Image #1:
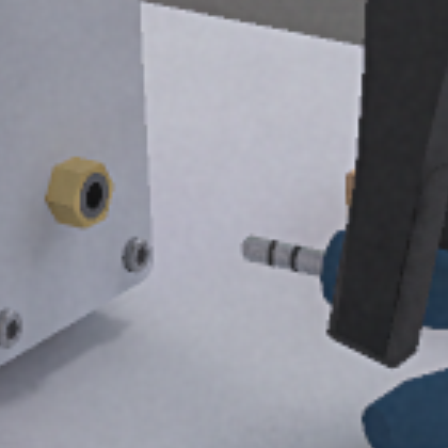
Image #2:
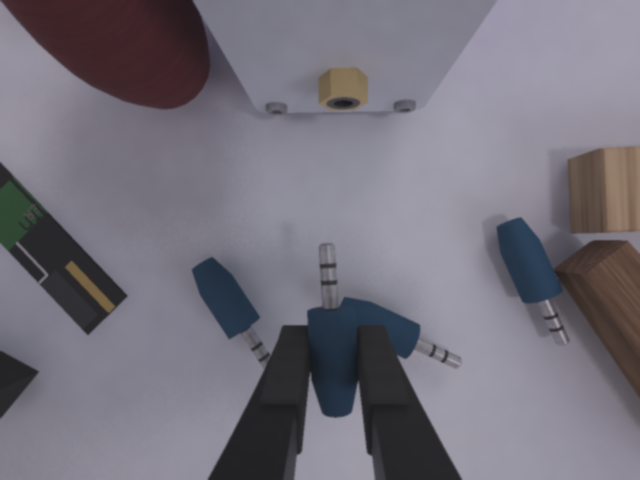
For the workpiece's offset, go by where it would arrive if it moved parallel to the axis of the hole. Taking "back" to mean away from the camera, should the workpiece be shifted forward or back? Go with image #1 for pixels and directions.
back

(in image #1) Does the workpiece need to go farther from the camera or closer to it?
Farther from the camera, by 3.0 mm.

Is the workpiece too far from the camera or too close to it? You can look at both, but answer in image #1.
Too close to the camera, by 3.0 mm.

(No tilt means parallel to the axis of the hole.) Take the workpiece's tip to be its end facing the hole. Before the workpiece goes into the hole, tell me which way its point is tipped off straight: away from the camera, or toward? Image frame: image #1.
Toward

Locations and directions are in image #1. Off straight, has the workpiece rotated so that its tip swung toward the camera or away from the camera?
Toward the camera

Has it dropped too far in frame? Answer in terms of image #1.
Yes
